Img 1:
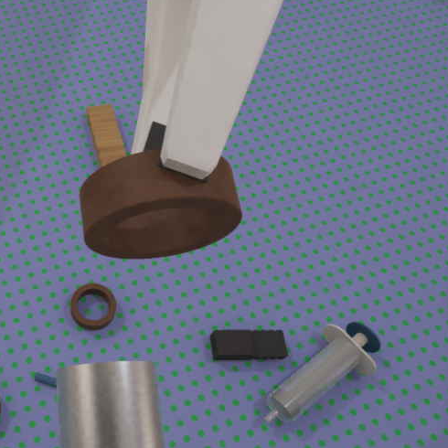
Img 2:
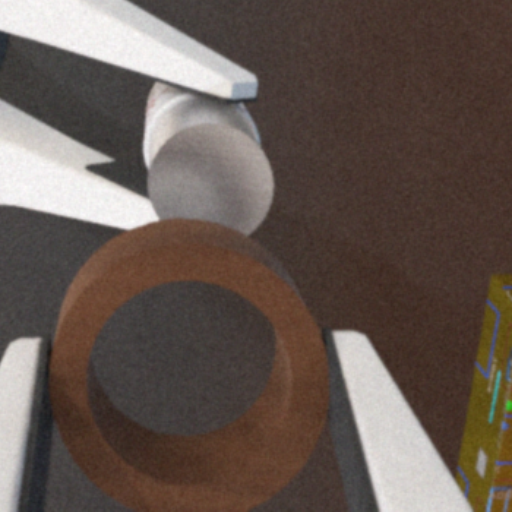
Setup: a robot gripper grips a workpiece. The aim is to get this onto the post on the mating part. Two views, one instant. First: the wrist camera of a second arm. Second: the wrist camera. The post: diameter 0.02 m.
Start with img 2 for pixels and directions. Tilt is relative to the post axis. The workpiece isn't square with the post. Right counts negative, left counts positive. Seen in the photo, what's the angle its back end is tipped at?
-2°
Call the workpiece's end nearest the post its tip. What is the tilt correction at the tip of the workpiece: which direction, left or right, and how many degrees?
Right, 2°
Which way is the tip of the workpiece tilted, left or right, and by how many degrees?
Left, 2 degrees
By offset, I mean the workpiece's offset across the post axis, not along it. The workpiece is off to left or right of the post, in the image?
Left
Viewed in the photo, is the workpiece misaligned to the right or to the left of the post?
Left
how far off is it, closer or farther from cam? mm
farther, 12.8 mm
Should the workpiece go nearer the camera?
Yes
